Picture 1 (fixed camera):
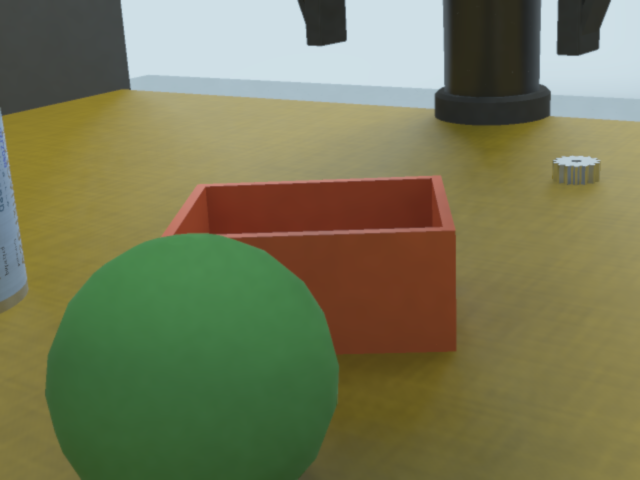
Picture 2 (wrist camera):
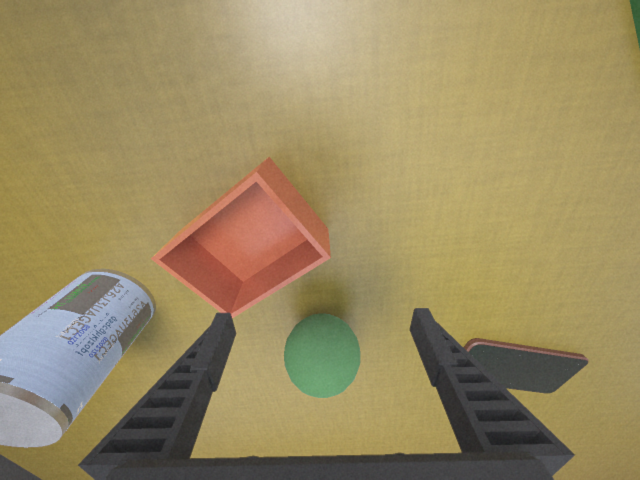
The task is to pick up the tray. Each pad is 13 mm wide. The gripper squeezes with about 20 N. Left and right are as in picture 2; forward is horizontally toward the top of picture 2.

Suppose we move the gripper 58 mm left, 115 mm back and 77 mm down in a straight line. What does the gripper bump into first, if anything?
The ball
